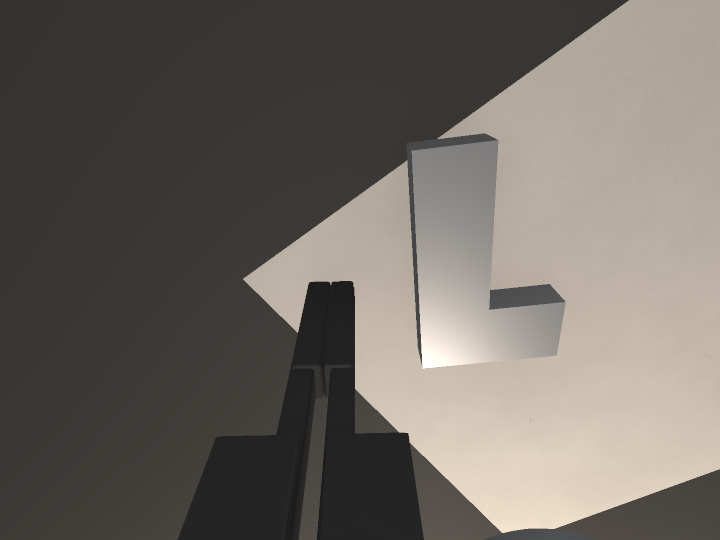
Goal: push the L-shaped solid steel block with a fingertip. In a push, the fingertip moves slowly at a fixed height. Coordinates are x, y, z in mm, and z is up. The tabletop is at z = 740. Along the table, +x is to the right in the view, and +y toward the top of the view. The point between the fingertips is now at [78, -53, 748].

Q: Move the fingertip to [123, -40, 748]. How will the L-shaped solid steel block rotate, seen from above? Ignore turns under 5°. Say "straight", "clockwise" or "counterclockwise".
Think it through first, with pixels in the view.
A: The push goes from [331, 295] to [459, 263].
In the view, it goes mostly right.
The center of mass is at [467, 279].
The push's line passes above the center of mass.
Pushing right, above the center of mass, turns it clockwise.
Answer: clockwise
